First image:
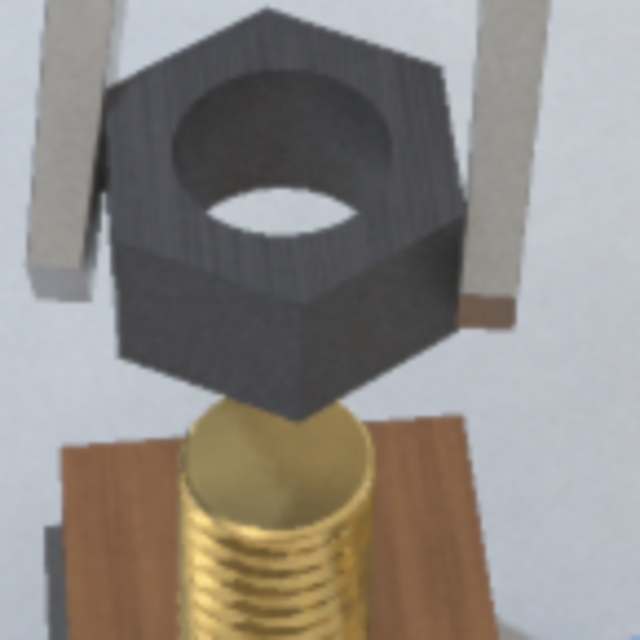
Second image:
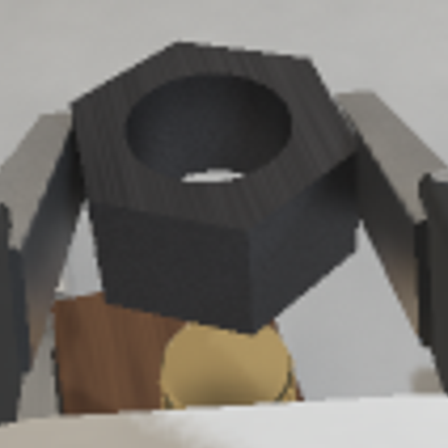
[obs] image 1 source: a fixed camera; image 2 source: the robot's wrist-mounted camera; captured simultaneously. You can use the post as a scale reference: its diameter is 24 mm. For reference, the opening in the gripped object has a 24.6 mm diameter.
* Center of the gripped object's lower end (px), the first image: (280, 270)
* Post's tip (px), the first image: (277, 456)
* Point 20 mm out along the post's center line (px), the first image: (279, 348)
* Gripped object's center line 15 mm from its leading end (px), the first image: (282, 182)
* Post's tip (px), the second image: (226, 364)
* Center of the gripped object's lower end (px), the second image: (215, 225)
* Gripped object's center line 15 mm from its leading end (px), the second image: (210, 152)
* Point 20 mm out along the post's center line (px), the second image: (220, 284)
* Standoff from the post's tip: 33.6 mm
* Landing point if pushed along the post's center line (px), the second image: (226, 365)
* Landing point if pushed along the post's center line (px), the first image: (277, 454)
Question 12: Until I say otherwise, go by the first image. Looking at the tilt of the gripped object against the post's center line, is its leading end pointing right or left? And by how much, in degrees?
0°
